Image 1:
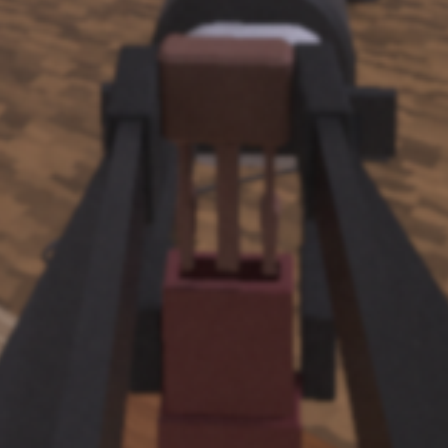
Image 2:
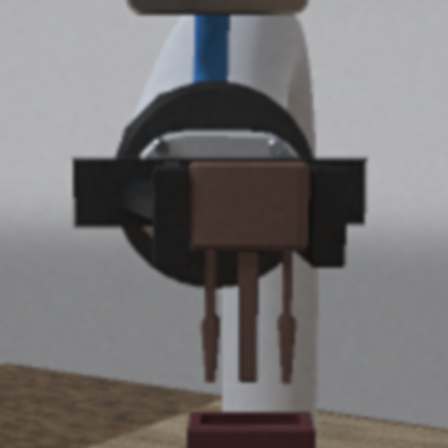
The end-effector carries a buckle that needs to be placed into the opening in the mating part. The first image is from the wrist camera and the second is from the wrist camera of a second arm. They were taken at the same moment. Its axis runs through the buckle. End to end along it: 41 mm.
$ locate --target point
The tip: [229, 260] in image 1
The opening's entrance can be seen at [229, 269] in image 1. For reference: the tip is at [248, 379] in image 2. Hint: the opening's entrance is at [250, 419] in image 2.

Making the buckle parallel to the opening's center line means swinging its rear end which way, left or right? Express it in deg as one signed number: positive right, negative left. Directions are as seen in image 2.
0

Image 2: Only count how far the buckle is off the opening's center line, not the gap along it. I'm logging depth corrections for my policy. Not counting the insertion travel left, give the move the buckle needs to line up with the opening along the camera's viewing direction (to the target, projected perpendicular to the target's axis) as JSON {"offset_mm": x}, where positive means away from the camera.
{"offset_mm": -5.8}

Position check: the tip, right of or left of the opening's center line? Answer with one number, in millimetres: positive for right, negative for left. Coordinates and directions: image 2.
-0.4

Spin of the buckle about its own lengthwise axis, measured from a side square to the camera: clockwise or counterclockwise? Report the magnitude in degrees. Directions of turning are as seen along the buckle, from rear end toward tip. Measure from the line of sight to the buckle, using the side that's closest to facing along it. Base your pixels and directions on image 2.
1° clockwise

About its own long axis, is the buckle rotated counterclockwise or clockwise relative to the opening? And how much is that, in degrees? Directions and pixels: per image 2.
2° clockwise
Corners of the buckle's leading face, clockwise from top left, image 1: [185, 247], [276, 251], [274, 274], [181, 269]
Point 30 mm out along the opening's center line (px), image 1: [227, 119]
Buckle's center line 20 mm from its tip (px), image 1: [227, 159]
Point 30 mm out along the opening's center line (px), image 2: [251, 258]
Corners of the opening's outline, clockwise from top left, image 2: [201, 414], [299, 414], [302, 425], [199, 425]
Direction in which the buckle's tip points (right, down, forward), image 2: [0.00, 0.99, 0.14]
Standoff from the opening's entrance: 6.0 mm
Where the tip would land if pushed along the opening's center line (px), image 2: [248, 410]
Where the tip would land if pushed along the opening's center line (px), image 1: [229, 290]
